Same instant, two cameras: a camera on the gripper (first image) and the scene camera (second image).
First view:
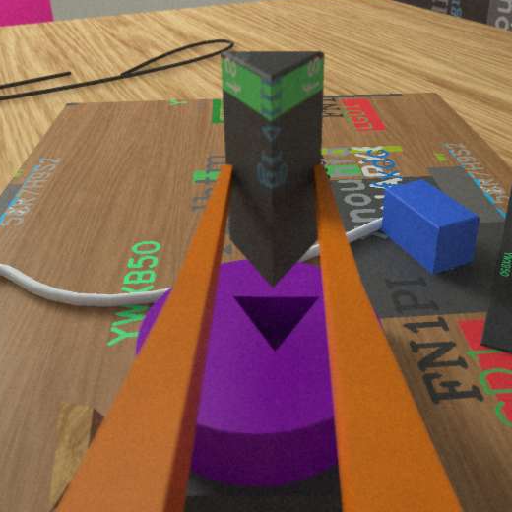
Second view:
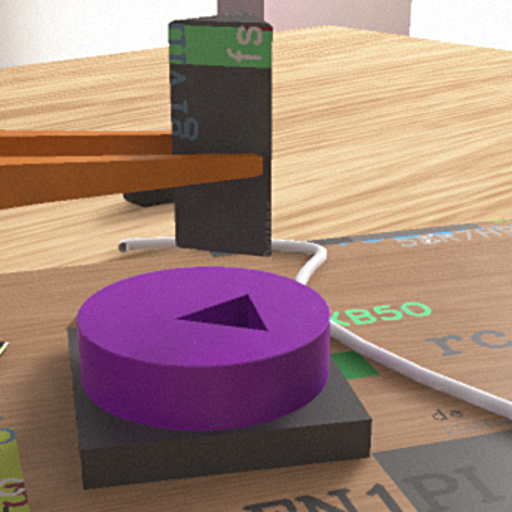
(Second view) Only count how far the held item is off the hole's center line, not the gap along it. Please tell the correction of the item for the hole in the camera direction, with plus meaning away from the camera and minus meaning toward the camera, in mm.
-0.7 mm

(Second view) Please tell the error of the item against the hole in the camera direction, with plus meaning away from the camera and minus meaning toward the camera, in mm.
+0.7 mm

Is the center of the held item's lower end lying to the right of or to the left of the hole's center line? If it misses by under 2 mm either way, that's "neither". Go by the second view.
neither

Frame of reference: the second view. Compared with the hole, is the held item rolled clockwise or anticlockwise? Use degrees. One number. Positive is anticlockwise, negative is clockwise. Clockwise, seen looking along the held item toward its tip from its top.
0
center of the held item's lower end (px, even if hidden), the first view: [273, 256]
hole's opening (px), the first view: [275, 313]
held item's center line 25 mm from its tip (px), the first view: [272, 174]
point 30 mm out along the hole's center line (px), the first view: [275, 224]
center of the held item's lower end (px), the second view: [232, 244]
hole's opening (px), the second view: [230, 314]
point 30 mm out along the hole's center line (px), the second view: [228, 204]
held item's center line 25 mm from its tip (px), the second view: [231, 147]
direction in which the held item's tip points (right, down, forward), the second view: [0.01, 0.90, 0.43]
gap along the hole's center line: 19.2 mm
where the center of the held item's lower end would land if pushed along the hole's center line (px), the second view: [233, 313]
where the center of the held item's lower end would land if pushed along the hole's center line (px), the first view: [274, 311]

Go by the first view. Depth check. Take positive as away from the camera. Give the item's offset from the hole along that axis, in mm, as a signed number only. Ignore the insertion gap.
+0.9

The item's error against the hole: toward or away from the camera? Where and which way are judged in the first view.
Away

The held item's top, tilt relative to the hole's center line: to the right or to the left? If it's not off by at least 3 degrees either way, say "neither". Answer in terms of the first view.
neither
